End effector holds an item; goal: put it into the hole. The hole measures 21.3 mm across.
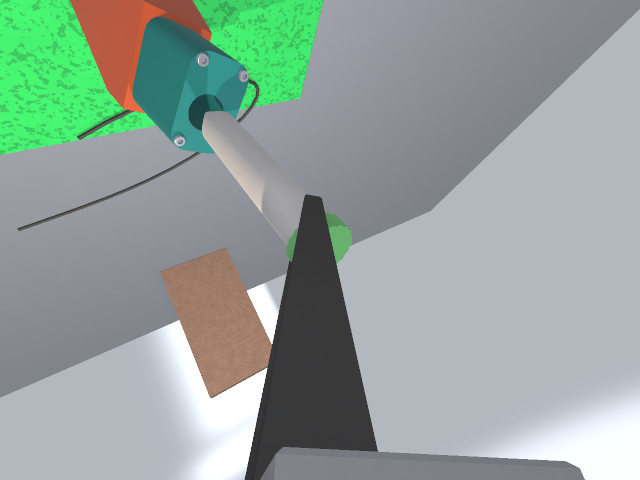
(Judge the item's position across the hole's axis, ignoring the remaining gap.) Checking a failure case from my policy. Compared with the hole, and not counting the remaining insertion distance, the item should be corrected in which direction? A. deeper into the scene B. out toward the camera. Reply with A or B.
A
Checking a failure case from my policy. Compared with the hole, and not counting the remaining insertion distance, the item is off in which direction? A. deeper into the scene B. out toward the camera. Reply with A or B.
B
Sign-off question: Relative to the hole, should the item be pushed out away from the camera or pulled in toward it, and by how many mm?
Out away from the camera, 0.9 mm
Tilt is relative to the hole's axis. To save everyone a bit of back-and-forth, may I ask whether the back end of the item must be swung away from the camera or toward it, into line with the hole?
Away
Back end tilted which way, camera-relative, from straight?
Toward the camera.
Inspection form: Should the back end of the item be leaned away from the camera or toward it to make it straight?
The back end should be leaned 8° away from the camera.
